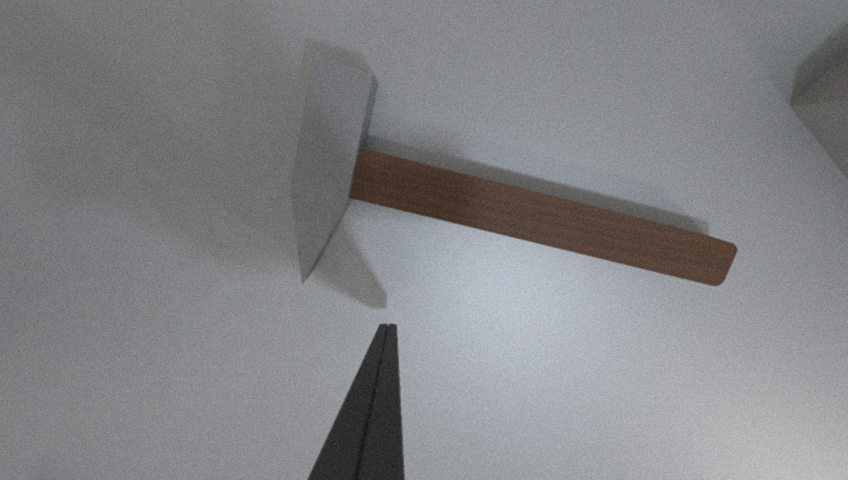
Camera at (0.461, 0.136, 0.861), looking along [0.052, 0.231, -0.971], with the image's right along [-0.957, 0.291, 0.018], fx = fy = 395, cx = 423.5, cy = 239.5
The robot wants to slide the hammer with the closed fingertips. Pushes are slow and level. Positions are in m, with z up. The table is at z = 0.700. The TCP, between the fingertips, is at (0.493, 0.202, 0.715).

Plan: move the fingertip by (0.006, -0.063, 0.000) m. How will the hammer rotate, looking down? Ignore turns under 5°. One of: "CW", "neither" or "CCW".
CW

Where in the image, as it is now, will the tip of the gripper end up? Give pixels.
(318, 184)
